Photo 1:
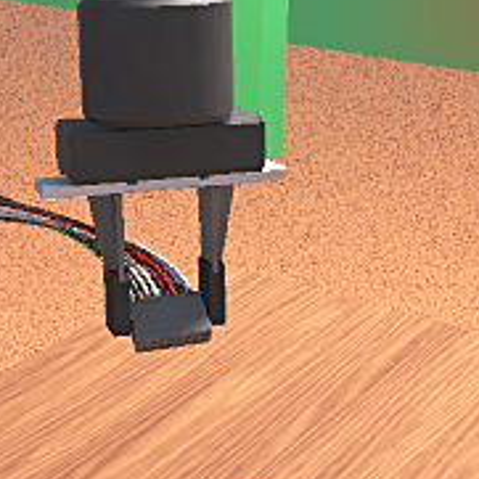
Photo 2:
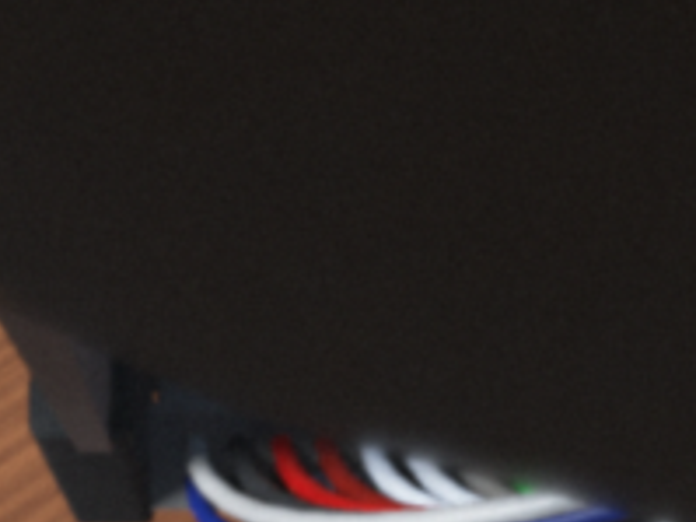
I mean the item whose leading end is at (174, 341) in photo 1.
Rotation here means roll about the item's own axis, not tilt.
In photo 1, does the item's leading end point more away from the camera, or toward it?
toward
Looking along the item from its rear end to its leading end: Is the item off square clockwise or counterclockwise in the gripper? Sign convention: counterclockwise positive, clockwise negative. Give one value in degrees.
0
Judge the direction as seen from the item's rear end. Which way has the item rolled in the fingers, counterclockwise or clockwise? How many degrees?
0°
